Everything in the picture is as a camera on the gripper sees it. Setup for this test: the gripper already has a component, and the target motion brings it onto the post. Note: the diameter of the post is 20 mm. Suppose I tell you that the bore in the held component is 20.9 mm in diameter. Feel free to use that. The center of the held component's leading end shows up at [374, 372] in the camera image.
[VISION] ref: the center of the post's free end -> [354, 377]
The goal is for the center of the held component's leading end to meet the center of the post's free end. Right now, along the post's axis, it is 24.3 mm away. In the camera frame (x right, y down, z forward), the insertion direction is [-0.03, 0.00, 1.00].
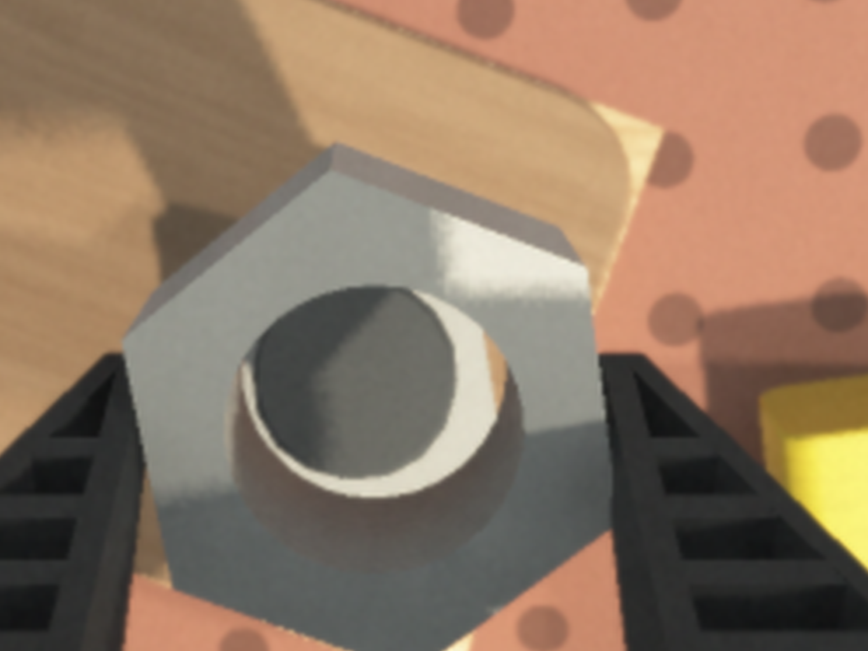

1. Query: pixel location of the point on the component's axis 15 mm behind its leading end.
[373, 424]
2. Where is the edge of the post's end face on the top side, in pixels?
[354, 281]
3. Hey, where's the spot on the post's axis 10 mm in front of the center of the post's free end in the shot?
[356, 376]
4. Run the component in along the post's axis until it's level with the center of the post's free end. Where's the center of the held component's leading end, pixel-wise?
[366, 375]
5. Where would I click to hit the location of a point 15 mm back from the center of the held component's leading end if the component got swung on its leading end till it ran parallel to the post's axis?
[379, 369]
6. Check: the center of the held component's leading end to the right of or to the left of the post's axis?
right
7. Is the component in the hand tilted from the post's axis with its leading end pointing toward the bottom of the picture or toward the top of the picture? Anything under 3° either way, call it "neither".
up
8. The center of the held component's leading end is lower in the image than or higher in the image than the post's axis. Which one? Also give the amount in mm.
0 mm
